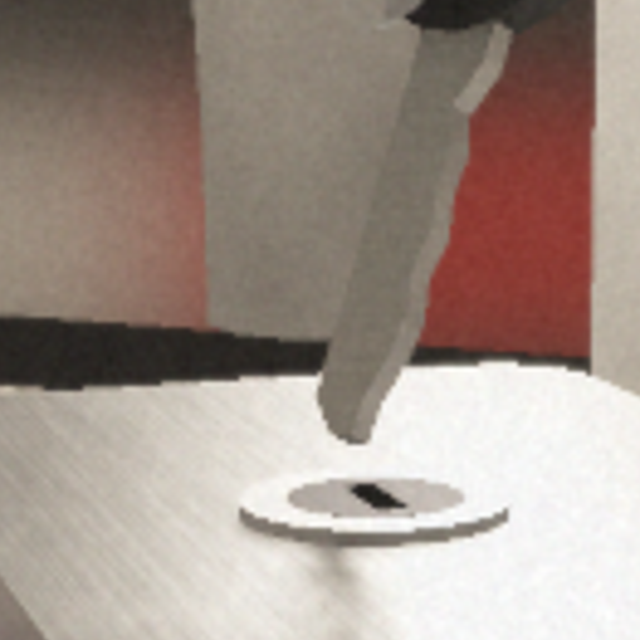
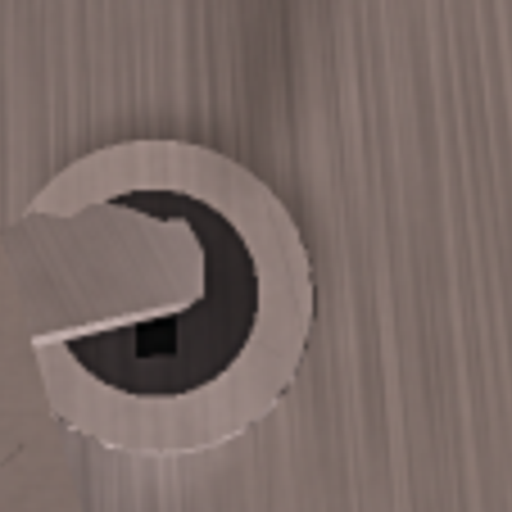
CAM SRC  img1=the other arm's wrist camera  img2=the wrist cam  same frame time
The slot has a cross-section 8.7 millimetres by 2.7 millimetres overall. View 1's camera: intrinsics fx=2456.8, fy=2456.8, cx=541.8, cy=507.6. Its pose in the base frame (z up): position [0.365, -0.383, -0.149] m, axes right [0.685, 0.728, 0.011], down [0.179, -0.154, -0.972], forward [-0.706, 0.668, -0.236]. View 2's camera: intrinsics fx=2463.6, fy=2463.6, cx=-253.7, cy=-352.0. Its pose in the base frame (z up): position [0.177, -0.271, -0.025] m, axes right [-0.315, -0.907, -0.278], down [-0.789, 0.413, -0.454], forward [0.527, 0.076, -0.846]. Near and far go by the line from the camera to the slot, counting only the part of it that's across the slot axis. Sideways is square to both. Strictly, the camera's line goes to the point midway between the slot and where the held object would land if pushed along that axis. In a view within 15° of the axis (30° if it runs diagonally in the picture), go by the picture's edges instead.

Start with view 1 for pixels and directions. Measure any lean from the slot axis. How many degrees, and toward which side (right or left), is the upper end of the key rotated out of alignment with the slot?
16° to the right
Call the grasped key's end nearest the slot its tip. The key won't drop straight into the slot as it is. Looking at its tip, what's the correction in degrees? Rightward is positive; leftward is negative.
+16°
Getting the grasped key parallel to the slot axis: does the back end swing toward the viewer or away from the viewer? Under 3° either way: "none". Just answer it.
Toward
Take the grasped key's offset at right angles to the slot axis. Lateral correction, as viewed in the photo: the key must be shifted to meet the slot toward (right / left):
Right
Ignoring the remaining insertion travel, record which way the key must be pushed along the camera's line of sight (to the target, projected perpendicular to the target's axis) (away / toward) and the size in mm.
Away, 3 mm
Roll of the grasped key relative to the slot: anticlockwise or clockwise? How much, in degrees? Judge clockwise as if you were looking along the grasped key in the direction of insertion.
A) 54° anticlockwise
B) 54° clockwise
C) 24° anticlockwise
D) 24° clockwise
C
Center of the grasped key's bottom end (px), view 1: (348, 439)
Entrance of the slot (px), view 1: (375, 497)
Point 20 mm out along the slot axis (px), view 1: (374, 238)
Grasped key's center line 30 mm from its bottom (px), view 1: (452, 79)
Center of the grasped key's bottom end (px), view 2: (183, 243)
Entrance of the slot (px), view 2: (154, 291)
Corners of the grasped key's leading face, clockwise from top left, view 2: (163, 234), (185, 219), (203, 252), (181, 267)
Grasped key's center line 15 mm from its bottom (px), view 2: (64, 267)
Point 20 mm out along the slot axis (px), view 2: (108, 214)
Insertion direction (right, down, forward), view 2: [0.28, 0.45, 0.85]
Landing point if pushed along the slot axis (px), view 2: (193, 262)
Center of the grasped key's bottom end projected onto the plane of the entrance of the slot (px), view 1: (349, 505)
